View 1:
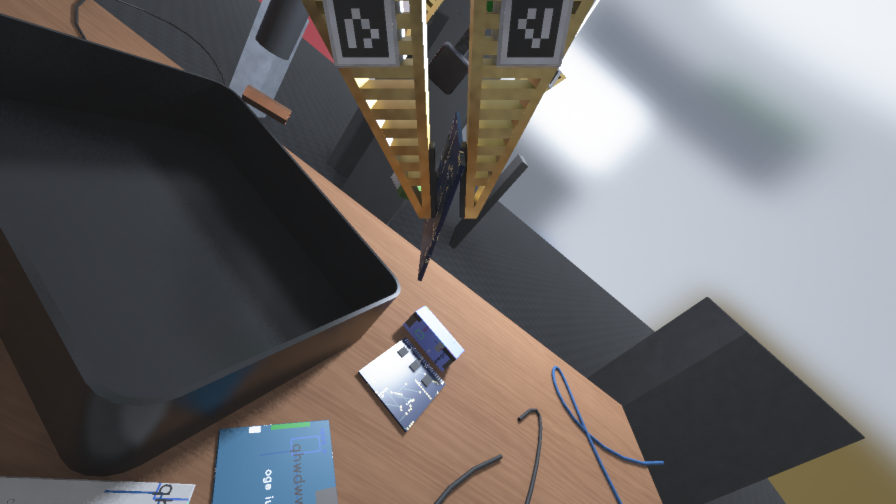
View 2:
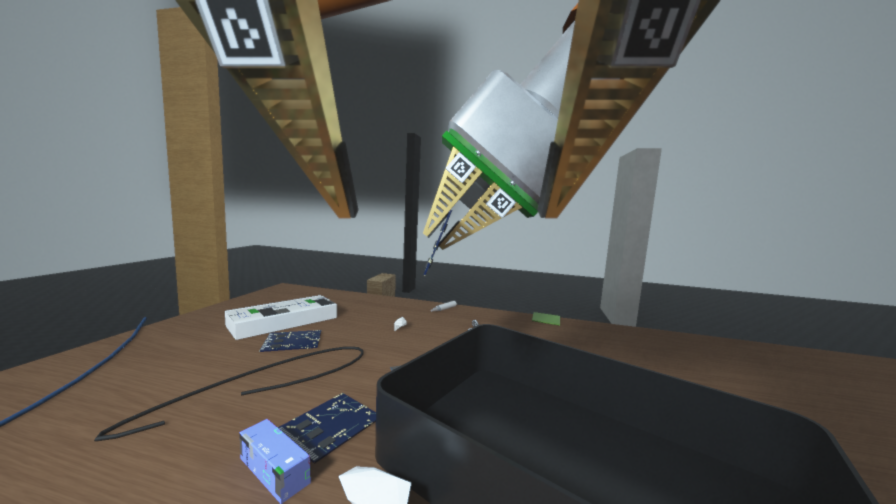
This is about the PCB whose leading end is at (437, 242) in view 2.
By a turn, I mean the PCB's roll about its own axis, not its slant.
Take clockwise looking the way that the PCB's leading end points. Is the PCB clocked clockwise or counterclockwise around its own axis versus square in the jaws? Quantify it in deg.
18 degrees clockwise

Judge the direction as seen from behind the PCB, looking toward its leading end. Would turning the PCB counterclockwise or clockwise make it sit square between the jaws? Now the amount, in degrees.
18 degrees counterclockwise

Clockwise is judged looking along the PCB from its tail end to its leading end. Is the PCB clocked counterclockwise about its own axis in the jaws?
no

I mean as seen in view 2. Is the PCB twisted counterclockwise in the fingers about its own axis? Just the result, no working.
yes

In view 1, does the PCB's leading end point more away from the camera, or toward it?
away
